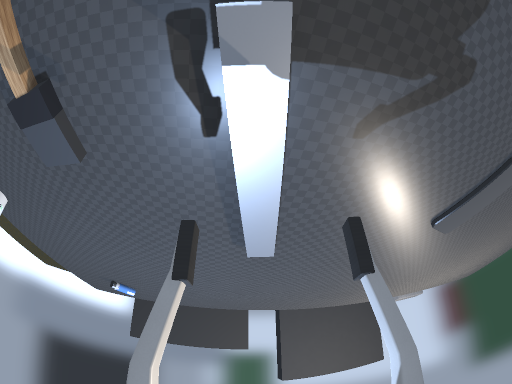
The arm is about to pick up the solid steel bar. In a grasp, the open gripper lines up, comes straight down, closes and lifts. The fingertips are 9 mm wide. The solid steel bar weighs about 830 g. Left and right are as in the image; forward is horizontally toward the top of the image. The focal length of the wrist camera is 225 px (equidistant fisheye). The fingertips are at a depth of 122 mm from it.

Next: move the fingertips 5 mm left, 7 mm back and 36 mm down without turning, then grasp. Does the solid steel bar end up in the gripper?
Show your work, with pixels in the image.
Open fingertips: (200, 184) and (322, 183)
Their height above the table: 21 mm
Way in: clear.
Between the pads: nothing. They close 8 mm short of it.
Answer: No
